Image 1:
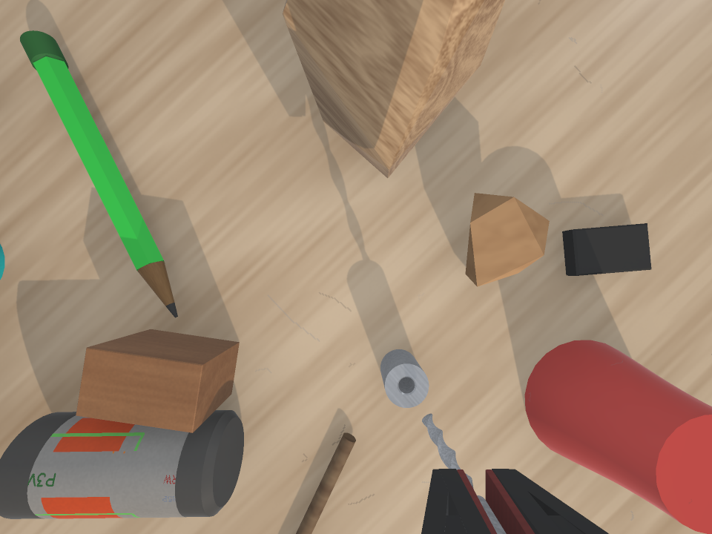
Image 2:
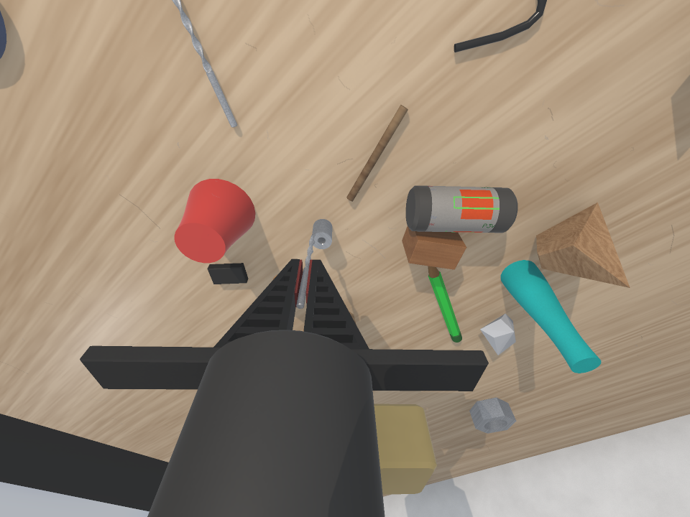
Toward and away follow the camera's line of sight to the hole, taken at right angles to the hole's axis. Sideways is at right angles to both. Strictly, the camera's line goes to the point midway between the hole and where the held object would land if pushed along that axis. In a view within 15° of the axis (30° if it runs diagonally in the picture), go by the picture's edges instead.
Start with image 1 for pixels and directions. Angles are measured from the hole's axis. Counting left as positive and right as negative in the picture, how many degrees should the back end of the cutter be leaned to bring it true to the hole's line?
2.1°
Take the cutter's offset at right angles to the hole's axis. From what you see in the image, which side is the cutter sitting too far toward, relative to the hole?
The right
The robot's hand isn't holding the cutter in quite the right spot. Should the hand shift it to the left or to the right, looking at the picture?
It should shift it to the left.
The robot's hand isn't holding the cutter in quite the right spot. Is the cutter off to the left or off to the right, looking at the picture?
It's off to the right.
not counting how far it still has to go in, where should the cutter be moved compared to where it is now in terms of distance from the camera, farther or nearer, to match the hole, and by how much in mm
nearer, 8.2 mm
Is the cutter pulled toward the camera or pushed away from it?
pushed
